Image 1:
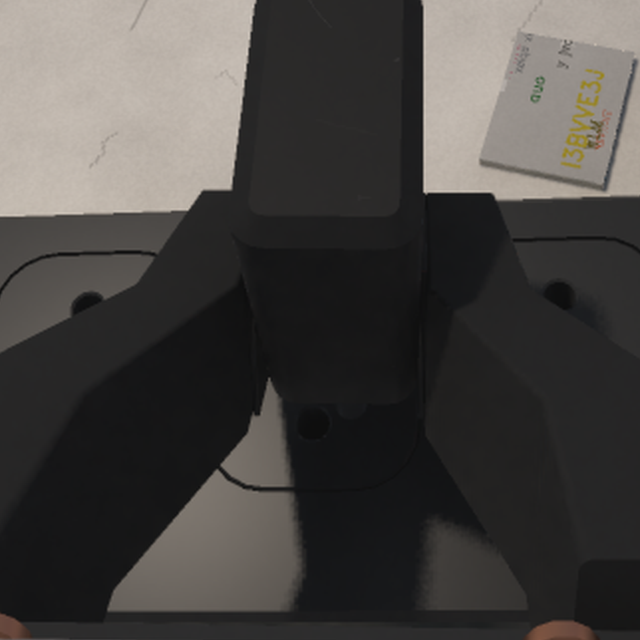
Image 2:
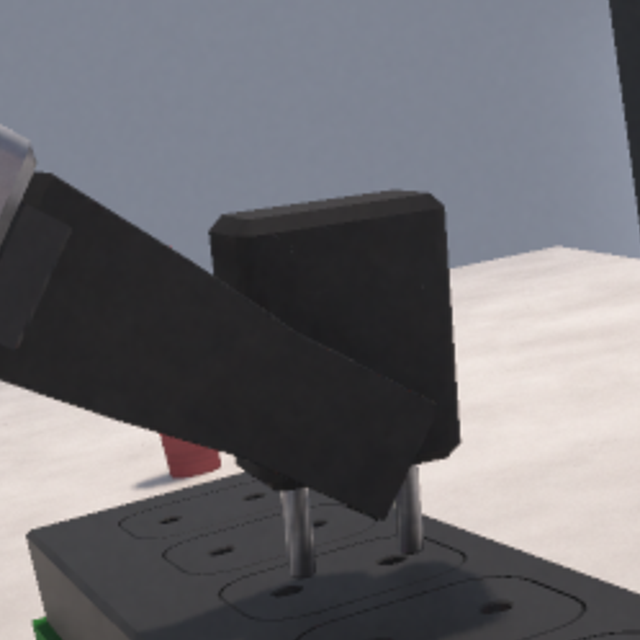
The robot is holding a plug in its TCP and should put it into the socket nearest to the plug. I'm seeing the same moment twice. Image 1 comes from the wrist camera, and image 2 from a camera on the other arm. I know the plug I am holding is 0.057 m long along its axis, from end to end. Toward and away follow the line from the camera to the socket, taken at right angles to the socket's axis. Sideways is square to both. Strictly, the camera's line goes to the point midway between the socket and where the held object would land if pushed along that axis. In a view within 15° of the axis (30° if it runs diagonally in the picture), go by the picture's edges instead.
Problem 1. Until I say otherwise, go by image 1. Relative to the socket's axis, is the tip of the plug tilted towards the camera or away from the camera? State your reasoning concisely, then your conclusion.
Tip at [353, 344]
50 mm back along its center line: [335, 133]
If it were straight, that would be at [291, 160]
The difference has a component of 12.0 px away from the camera
At about 8.14 px/mm, that's 12.0 / 8.14 = 1.5 mm
Its top leans asin(1.5 / 50) = 2° that way, so its tip points towards the camera
=> towards

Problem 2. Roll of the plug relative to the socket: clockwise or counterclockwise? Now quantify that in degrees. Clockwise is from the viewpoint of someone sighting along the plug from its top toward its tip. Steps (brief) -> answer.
Across its tip, its midline runs from [339, 344] to [368, 344]
Matched to the socket, that would run from [339, 344] to [368, 344]
So it's rolled about 0°
=> 0°
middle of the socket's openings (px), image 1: [316, 360]
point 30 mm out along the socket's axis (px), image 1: [276, 271]
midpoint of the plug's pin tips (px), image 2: [357, 563]
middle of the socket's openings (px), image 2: [340, 575]
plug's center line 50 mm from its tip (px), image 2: [328, 249]
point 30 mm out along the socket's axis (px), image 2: [305, 398]
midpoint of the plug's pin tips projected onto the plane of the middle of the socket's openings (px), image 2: [361, 580]
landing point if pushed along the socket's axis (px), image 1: [356, 351]

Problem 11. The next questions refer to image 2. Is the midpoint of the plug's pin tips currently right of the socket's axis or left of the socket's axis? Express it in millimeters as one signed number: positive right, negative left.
3.2

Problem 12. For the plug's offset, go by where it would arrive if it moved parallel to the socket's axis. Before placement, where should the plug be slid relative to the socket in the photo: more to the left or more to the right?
It should be slid more to the left.
